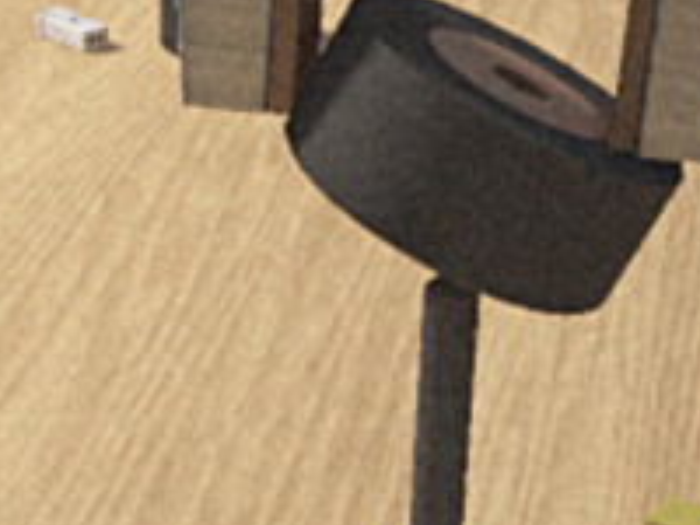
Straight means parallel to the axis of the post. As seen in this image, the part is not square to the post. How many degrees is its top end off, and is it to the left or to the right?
26 degrees, to the right
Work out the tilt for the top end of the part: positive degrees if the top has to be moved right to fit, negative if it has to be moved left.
-26°
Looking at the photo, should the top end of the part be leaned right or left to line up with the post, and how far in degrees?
Left, 26°
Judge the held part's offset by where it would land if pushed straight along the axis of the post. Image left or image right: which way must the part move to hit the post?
Image right
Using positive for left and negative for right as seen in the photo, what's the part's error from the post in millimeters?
+1 mm
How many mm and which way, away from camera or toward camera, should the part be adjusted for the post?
2 mm away from the camera.
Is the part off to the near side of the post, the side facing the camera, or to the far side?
near
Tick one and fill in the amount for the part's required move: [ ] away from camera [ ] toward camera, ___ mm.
Away from camera, 2 mm
